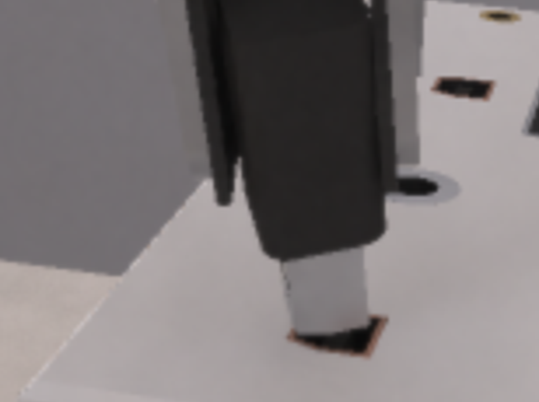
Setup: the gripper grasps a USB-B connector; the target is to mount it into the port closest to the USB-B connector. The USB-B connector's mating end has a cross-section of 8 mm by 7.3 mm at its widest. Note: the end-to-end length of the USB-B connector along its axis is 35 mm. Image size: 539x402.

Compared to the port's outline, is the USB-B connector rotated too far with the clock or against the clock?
against

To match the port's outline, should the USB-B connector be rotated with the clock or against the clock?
with

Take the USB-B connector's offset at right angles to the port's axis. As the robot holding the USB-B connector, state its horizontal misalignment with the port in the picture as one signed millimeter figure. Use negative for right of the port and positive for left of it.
+1.2 mm

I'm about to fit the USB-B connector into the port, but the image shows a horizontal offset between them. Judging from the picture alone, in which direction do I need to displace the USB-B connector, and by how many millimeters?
Right, 1.2 mm.

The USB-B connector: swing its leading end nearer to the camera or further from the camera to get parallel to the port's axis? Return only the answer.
nearer

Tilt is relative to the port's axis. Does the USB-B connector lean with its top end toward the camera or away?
toward

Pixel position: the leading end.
(325, 309)

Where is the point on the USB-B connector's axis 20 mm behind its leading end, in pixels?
(306, 143)

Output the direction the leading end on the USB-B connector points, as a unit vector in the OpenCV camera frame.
[0.07, 0.68, 0.73]

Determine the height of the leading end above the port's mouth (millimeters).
2.5

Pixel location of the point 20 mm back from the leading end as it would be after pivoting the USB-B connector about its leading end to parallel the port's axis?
(333, 116)

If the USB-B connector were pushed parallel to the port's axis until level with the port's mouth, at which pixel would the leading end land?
(324, 331)
